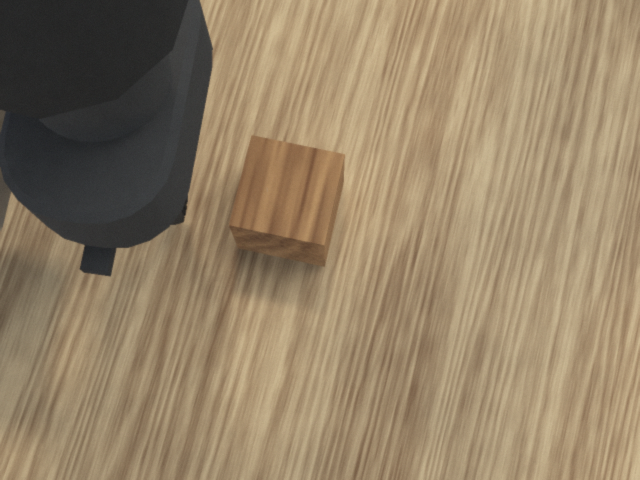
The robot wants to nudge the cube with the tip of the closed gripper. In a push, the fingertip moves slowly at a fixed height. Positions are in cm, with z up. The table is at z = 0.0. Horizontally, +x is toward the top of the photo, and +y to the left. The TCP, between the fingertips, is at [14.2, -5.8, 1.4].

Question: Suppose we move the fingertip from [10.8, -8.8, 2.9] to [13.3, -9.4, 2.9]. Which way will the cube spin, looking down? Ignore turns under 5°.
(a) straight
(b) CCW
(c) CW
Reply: c
